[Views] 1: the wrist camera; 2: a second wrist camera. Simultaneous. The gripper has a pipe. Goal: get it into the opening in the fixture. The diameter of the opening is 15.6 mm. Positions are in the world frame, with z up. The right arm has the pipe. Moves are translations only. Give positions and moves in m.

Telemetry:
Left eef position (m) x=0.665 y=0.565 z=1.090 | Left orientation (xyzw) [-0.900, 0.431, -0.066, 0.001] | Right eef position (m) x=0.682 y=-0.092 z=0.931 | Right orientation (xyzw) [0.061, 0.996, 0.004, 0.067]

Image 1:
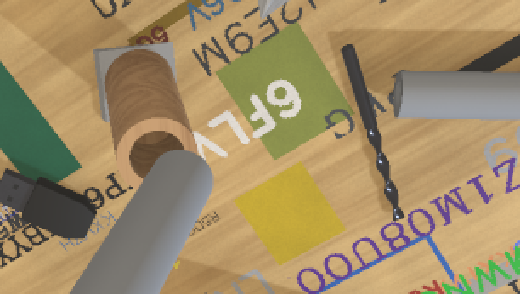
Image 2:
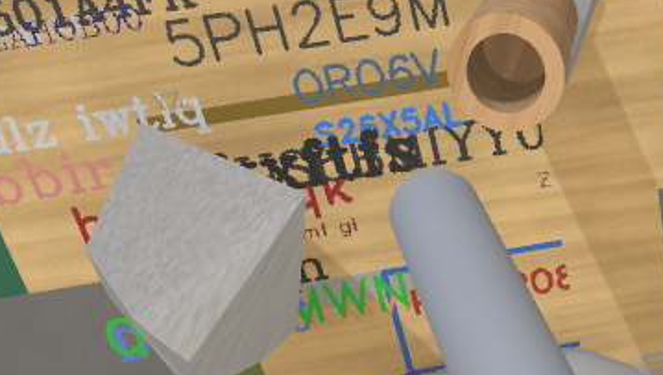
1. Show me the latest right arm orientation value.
[0.061, 0.996, 0.004, 0.067]

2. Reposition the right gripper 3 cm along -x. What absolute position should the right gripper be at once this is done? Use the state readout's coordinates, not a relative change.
x=0.652 y=-0.092 z=0.931
